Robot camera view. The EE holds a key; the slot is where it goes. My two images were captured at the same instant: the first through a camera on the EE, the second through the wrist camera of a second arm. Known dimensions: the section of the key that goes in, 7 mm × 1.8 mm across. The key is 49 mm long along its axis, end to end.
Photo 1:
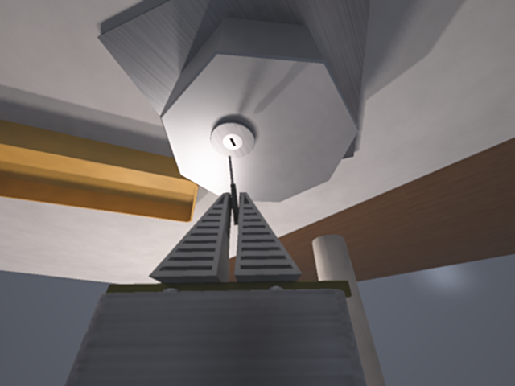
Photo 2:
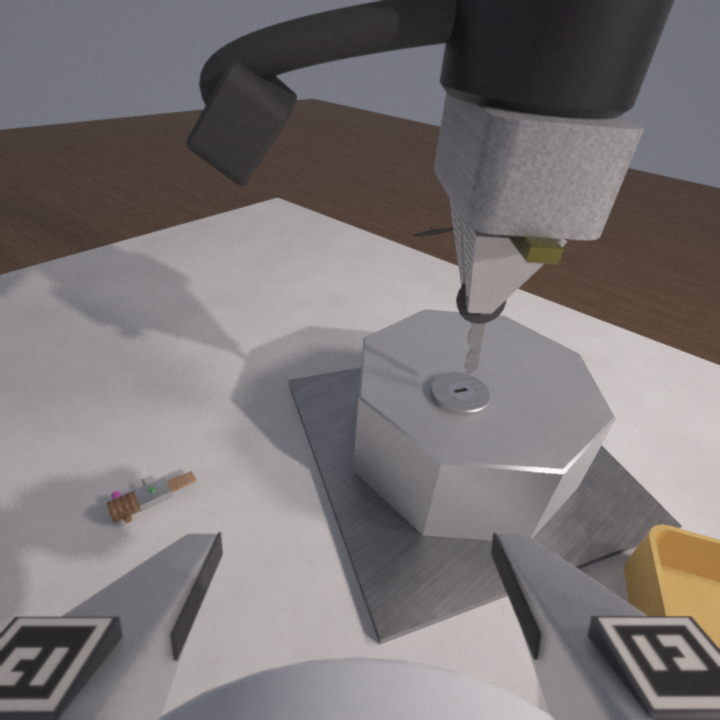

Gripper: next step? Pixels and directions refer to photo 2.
Swing the key's rear end 5° right and 7° to the near side, pivoting on its tip. Roll it 21° counterclockwise, as seen from its rear end. Shift the key 1.7 mm left and 0.9 mm to the far side. Then guide it straight in.
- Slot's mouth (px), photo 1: (232, 142)
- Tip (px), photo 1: (229, 156)
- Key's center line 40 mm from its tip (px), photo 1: (235, 207)
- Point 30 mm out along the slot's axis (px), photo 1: (229, 175)
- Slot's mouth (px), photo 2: (460, 390)
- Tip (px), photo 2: (469, 372)
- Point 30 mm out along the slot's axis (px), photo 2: (473, 342)
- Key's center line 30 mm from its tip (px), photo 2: (478, 316)
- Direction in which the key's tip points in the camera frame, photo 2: [-0.04, 0.87, 0.48]
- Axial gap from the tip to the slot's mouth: 12.9 mm
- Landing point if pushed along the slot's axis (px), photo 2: (463, 392)
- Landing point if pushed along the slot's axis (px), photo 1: (230, 143)
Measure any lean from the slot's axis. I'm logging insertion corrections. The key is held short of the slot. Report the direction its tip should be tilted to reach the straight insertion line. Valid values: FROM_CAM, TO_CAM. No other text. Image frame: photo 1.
TO_CAM
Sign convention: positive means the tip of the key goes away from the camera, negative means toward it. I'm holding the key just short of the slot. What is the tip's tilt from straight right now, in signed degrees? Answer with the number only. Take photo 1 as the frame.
3
